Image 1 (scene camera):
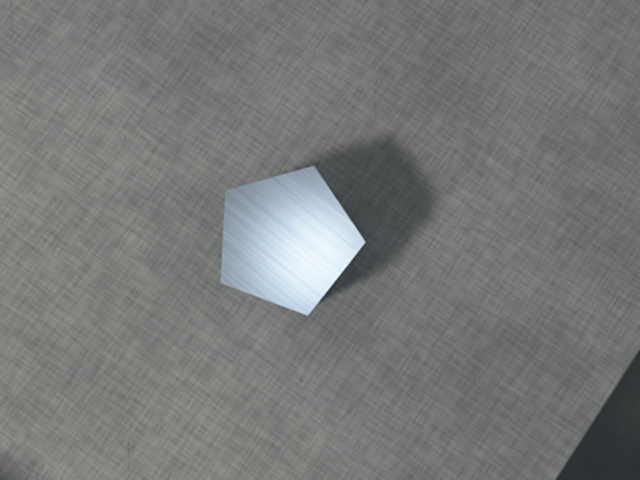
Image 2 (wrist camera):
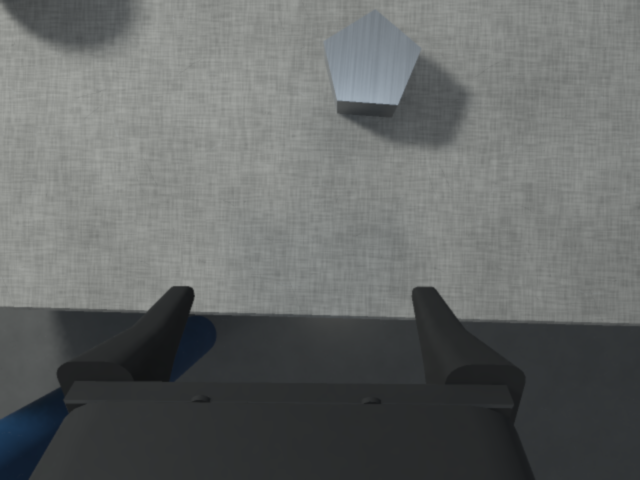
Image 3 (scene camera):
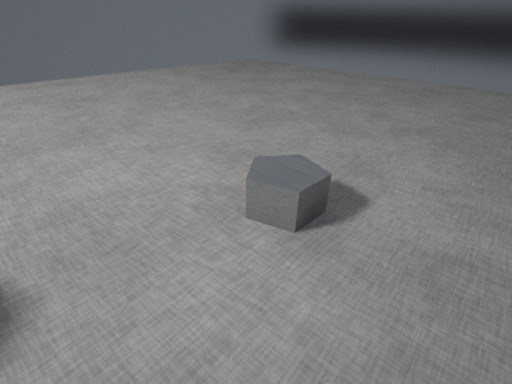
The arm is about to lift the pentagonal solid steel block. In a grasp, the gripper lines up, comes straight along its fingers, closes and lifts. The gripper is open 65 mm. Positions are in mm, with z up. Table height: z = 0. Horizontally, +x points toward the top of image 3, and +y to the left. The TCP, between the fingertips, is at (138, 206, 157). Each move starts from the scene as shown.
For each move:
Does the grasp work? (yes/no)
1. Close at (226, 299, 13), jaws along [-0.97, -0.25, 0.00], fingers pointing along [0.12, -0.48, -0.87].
no
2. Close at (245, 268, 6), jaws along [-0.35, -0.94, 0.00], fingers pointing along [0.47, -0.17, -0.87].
yes
